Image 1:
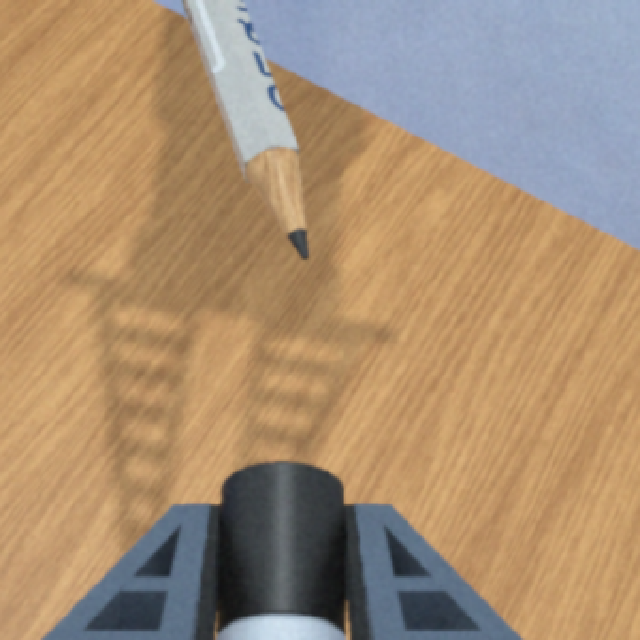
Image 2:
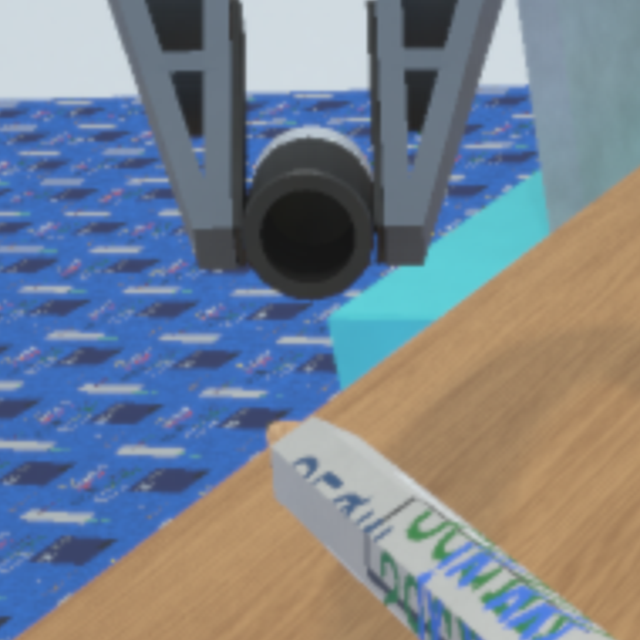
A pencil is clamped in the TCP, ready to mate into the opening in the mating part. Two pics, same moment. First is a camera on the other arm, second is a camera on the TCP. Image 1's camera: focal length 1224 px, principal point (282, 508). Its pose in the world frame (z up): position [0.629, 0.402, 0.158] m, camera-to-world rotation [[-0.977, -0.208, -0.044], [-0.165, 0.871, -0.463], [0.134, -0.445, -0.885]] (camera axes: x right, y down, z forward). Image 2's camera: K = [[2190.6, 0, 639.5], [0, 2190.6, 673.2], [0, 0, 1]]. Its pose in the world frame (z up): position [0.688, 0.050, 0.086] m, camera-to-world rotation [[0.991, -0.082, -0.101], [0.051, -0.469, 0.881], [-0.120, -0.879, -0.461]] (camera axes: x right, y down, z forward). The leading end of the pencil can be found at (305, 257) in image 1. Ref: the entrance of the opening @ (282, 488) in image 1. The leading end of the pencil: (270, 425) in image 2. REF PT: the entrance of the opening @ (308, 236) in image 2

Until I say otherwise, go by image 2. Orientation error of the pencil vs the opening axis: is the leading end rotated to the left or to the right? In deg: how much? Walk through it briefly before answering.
Leading end at (270, 425)
50 mm back along its center line: (411, 549)
If it were straight, that would be at (246, 602)
The difference has a component of 167.1 px to the right
At about 11.09 px/mm, that's 167.1 / 11.09 = 15.1 mm
Its back end leans asin(15.1 / 50) = 18° that way, so its leading end points to the left
Answer: Left, 18°
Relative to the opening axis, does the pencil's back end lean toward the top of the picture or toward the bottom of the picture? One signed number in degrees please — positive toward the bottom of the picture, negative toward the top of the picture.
-4
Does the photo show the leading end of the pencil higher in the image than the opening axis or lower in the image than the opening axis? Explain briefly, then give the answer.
Leading end at (270, 425), opening at (308, 236)
Gap along the axis ≈ 46.0 mm
Pushed straight in, it lands at (285, 312)
Its miss has a component of 75.5 px toward the bottom of the picture
Scale that way ≈ 7.63 px/mm
Offset = 75.5 / 7.63 = 9.9 mm
Answer: Lower
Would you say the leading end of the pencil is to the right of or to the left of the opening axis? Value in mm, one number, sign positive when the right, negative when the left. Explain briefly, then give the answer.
Leading end at (270, 425), opening at (308, 236)
Gap along the axis ≈ 46.0 mm
Pushed straight in, it lands at (285, 312)
Its miss has a component of 27.6 px to the left
Scale that way ≈ 7.83 px/mm
Offset = 27.6 / 7.83 = 3.5 mm
Answer: -3.5
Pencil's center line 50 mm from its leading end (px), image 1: (219, 21)
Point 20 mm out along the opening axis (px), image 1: (283, 363)
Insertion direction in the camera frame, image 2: [-0.11, -0.42, 0.90]
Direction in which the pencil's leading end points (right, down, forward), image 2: [-0.40, -0.32, 0.86]
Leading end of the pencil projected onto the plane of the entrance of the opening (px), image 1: (306, 517)
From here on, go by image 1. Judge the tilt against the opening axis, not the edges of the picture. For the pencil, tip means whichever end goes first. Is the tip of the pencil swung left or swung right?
It's swung right.
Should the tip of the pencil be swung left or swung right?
It should be swung left.
